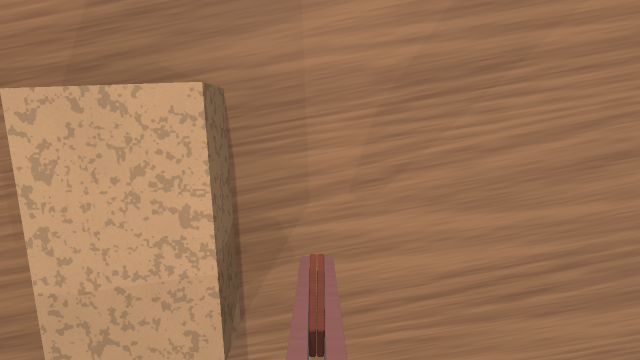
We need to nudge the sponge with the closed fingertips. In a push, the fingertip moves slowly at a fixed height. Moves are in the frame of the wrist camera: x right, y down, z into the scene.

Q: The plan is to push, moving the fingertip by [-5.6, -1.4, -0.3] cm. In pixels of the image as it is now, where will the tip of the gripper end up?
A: [152, 230]

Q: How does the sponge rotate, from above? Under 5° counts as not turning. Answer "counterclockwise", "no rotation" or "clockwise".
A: no rotation
